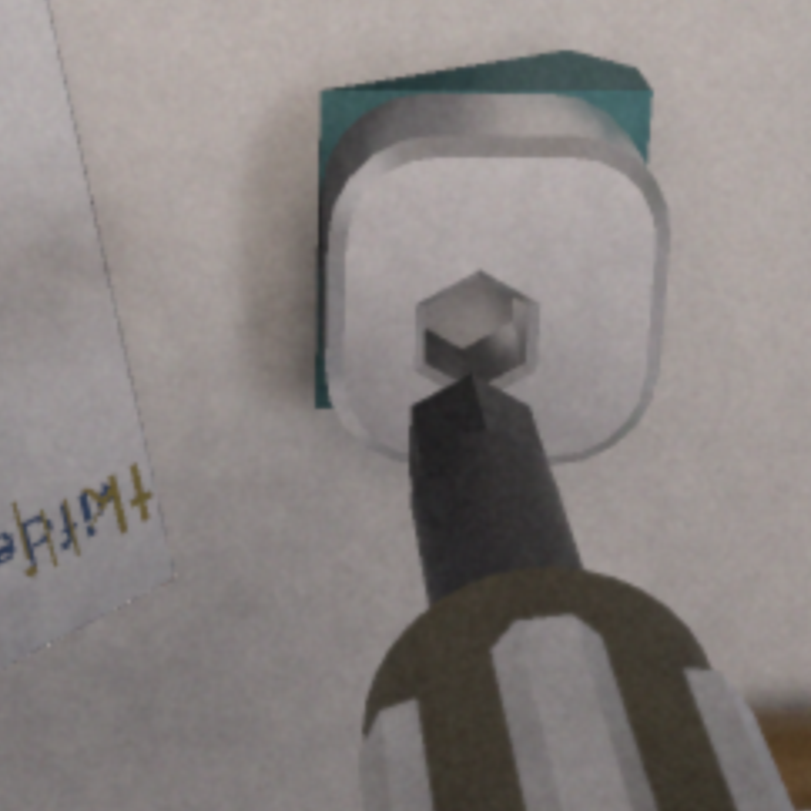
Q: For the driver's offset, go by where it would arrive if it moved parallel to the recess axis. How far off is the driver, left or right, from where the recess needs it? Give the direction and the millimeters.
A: 2.3 mm left

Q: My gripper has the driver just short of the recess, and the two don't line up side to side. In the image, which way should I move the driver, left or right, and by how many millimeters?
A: Right, 2.3 mm

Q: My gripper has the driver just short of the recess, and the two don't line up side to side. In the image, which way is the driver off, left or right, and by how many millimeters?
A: Left, 2.3 mm

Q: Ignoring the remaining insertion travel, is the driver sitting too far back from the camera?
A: No.
